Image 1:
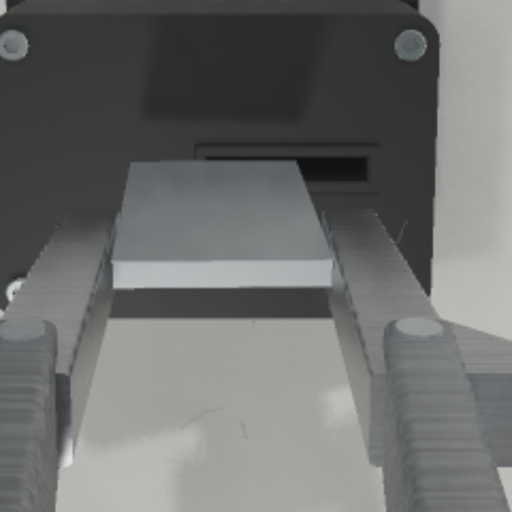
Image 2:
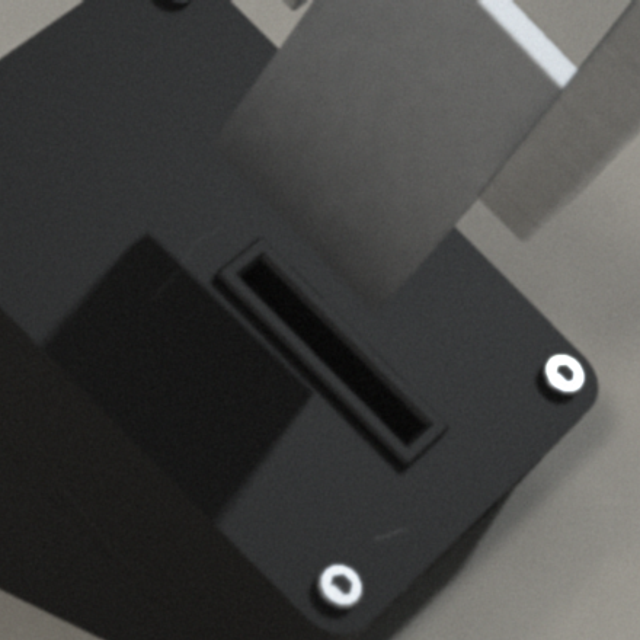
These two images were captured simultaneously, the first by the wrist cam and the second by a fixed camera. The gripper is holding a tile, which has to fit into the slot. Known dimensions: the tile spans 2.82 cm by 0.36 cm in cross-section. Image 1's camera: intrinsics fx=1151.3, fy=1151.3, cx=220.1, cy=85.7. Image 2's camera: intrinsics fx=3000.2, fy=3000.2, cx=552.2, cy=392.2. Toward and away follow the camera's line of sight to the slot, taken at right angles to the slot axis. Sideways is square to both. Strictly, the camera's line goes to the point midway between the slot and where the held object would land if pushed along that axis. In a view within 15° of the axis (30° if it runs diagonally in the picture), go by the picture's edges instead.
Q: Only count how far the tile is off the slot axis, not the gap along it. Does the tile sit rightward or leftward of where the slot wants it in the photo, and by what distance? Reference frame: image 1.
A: Leftward, 13.2 mm
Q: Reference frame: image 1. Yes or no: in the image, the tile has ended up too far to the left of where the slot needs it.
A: Yes
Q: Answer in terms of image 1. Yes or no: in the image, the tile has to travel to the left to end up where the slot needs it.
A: No
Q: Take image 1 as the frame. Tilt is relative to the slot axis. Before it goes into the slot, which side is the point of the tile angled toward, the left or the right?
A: It's angled toward the left.
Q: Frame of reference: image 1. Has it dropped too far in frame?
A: No
